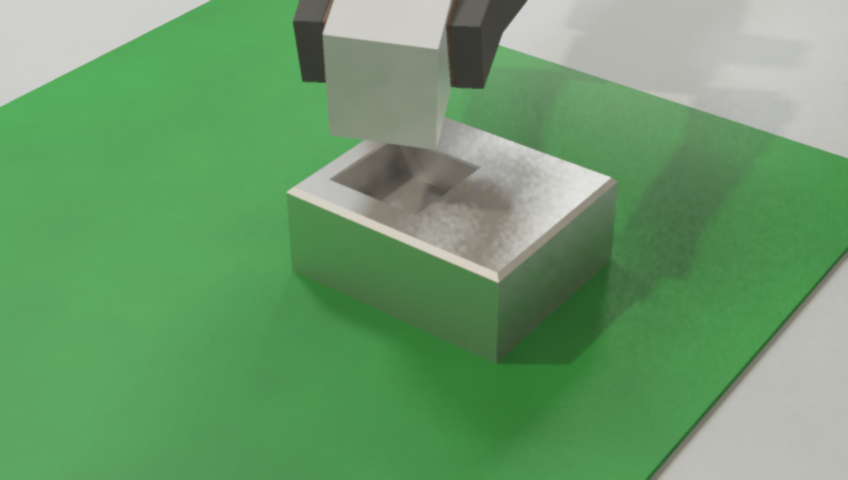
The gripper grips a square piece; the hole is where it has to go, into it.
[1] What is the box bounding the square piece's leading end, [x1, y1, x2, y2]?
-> [329, 61, 454, 149]
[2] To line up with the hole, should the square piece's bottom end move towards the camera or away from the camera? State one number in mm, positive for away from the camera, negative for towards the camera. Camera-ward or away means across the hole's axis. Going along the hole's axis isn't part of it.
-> -3.0
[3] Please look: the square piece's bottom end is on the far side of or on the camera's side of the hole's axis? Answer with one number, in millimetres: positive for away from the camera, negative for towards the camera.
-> 3.0
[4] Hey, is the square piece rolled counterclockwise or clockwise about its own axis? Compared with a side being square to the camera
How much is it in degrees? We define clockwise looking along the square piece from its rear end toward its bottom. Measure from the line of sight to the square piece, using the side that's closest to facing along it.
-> clockwise, 12°
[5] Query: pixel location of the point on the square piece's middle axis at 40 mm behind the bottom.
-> x=391, y=8
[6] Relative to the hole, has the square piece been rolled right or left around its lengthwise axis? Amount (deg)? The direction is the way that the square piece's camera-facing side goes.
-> right, 26°
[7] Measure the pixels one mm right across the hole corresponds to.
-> 3.1
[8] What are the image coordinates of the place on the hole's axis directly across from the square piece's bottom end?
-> x=404, y=109
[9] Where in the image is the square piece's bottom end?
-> x=393, y=104
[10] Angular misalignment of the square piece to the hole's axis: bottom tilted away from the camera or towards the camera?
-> away
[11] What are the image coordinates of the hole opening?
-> x=405, y=173
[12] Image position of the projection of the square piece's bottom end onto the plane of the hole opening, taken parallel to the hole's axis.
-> x=394, y=168
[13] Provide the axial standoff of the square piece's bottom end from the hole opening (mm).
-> 23.8 mm
